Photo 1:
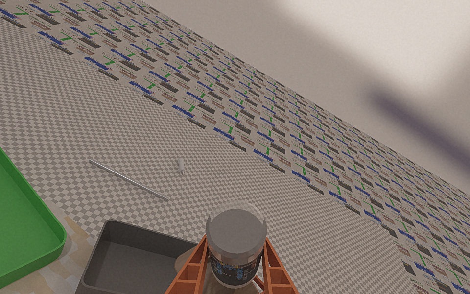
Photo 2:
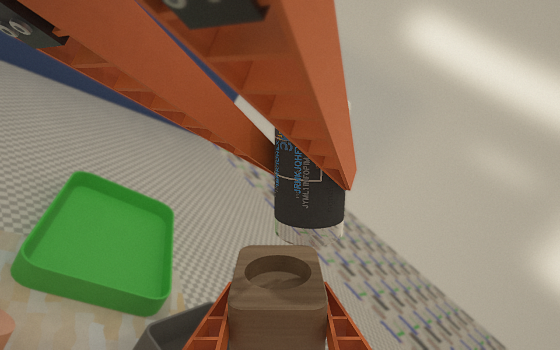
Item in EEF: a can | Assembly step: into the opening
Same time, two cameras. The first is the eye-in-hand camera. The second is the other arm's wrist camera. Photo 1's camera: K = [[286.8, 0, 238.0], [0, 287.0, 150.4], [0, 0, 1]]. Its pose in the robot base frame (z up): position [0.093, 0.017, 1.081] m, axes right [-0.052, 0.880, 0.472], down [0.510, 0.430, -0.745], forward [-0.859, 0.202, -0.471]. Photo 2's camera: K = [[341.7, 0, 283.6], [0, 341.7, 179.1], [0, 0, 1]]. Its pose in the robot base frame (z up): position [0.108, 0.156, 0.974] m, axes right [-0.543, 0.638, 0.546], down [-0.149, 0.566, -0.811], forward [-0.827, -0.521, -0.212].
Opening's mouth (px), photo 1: [215, 279]
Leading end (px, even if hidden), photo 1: [234, 263]
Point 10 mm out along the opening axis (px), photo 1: [214, 275]
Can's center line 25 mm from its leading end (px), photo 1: [235, 251]
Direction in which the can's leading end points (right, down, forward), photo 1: [-0.02, 0.62, 0.78]
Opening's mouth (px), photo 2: [278, 270]
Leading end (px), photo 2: [308, 233]
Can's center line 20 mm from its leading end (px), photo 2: [309, 194]
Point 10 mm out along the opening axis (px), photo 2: [278, 253]
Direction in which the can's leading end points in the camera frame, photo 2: [-0.01, 0.97, 0.26]
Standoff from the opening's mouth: 23 mm
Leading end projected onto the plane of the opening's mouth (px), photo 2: [307, 275]
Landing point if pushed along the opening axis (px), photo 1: [234, 273]
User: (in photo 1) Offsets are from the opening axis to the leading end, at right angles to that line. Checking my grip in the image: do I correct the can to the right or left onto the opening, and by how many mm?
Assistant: Left, 15 mm
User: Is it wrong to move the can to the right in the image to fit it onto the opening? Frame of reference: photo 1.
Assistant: Yes
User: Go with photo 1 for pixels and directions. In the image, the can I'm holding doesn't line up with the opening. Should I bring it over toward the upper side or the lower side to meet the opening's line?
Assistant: lower
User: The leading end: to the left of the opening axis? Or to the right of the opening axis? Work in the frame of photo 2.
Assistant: Right
